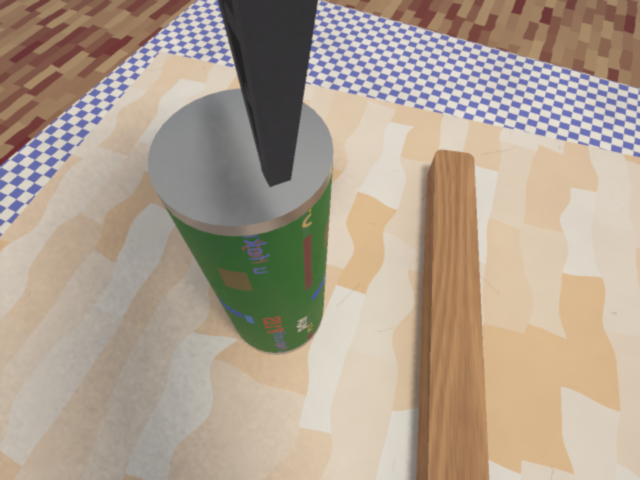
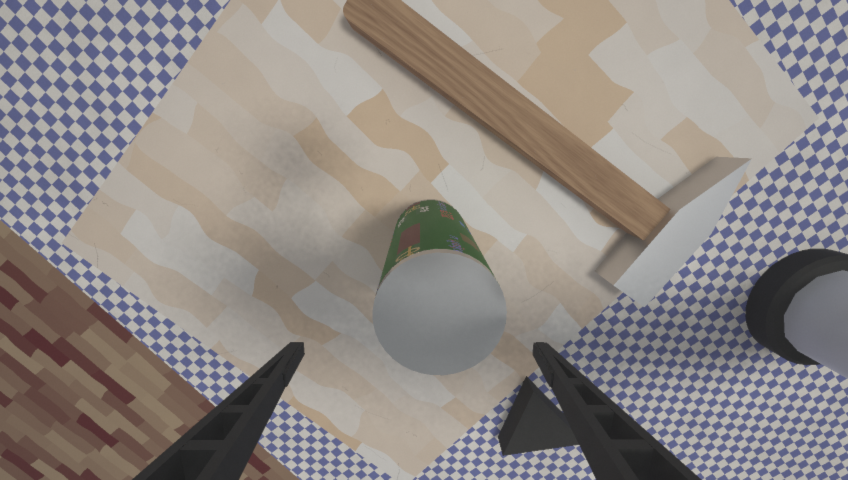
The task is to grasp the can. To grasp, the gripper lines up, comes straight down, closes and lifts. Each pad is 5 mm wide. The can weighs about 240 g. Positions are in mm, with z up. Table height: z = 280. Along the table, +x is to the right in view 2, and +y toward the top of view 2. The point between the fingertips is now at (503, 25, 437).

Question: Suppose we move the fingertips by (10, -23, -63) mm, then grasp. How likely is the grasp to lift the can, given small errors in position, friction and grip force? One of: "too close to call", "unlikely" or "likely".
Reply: unlikely

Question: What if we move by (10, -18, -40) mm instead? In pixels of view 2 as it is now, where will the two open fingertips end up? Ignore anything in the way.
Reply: (356, 336) and (525, 336)

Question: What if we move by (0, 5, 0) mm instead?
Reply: (303, 334) and (533, 335)

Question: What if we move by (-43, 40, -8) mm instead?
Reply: (168, 225) and (402, 226)

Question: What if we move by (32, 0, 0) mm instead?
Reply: (401, 347) and (628, 347)

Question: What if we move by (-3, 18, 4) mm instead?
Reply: (286, 302) and (532, 303)

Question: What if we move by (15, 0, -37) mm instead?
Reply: (365, 301) and (541, 302)
